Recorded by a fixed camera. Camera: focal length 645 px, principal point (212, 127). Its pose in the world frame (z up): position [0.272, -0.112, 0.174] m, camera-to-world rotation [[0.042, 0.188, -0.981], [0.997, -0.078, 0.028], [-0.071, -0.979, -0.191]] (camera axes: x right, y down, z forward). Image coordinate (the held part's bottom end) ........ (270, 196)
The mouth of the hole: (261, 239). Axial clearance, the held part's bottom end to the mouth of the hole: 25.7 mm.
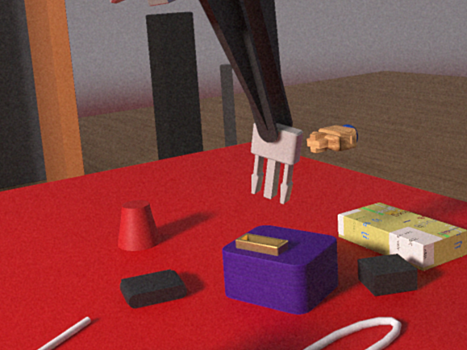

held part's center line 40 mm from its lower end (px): (277, 132)
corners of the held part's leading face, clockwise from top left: (251, 192), (257, 188), (289, 199), (283, 204)
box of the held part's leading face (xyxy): [251, 188, 289, 204]
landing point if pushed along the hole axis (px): (272, 237)
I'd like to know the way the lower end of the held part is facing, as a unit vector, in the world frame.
[-0.15, -0.14, -0.98]
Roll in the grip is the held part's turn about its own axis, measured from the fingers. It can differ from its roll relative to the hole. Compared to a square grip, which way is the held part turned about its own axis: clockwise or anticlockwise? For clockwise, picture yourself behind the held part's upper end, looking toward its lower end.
anticlockwise
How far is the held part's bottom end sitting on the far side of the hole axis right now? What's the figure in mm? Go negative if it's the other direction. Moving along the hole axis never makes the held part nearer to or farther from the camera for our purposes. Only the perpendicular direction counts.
3
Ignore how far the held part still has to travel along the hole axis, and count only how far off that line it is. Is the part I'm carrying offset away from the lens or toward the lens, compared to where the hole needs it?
It's offset away from the lens.
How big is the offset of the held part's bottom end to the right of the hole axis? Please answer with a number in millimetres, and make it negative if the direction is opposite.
7
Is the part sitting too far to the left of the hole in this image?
No
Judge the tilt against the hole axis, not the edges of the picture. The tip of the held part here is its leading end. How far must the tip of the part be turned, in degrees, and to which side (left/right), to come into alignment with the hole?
9 degrees, right
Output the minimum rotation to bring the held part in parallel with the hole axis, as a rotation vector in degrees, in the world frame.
[8, -9, 0]
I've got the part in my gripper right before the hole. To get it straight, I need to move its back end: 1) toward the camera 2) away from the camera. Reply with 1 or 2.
2
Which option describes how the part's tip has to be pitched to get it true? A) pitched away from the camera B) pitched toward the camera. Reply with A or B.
B
